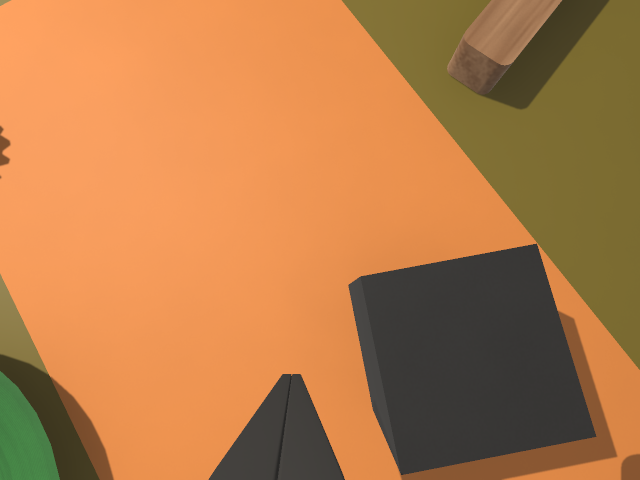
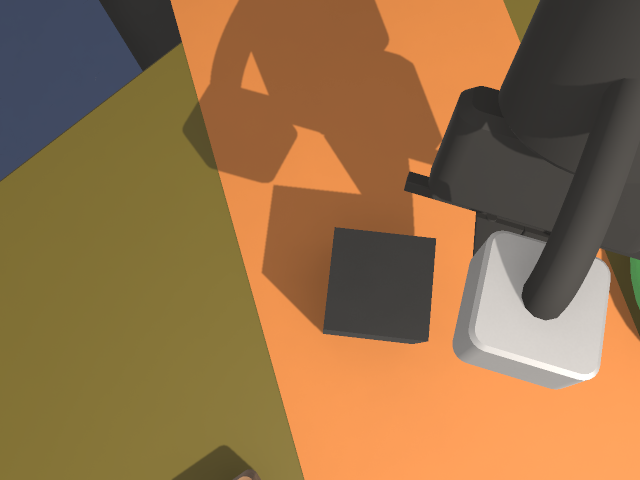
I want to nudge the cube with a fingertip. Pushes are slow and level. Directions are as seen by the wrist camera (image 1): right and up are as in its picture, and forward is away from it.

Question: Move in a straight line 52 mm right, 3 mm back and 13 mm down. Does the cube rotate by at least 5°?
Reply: Yes.
